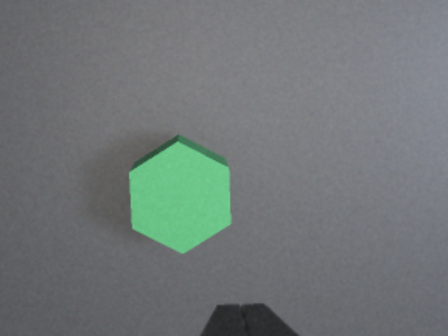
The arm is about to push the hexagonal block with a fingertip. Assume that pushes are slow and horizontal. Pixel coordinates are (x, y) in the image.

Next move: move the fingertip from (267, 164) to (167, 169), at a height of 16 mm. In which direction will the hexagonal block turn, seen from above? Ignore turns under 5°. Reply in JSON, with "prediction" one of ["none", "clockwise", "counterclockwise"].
{"prediction": "counterclockwise"}
